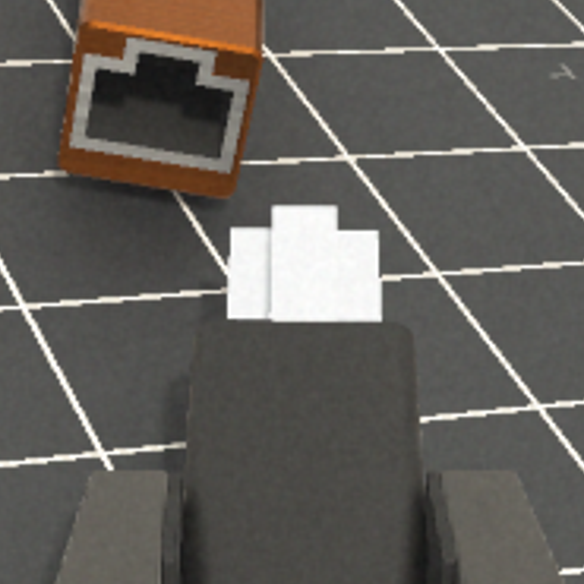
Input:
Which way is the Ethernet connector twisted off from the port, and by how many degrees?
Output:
Counterclockwise, 10.6°
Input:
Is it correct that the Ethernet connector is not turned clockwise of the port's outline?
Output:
Yes
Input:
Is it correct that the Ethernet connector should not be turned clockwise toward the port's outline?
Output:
No
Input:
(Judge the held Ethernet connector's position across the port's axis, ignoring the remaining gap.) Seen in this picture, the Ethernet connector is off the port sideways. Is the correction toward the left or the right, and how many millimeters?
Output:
Toward the left, 12.4 mm
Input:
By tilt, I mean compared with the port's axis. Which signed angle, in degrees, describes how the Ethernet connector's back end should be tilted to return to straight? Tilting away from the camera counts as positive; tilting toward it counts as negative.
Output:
-2.9°
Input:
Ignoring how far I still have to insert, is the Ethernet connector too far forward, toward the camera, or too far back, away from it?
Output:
It's too far back.
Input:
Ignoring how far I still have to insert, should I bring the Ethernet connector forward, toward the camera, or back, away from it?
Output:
I should bring it forward.
